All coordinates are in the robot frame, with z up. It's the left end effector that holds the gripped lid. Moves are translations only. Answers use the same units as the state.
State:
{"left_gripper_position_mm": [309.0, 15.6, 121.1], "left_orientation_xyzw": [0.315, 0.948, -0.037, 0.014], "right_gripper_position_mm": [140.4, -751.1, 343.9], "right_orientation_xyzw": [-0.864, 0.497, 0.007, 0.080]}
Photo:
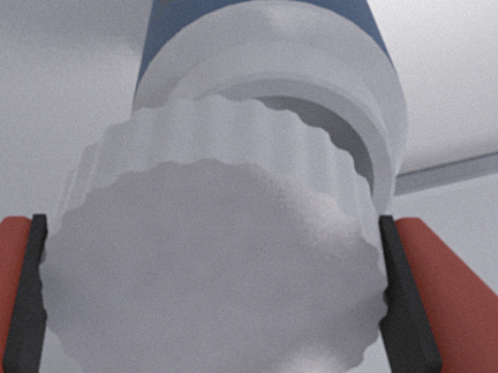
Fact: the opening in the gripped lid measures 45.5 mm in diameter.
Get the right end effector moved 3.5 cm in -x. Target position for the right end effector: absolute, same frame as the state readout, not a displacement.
[105.4, -751.1, 343.9]

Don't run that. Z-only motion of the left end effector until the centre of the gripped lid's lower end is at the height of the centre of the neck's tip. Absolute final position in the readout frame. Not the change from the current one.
[309.0, 15.6, 100.8]
